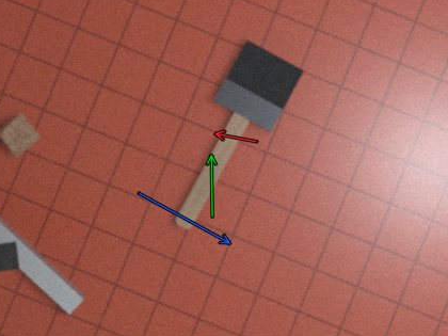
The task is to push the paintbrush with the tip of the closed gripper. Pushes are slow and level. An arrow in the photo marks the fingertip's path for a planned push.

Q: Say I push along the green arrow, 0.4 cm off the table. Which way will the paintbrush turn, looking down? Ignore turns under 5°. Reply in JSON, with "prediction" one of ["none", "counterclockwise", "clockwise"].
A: {"prediction": "clockwise"}
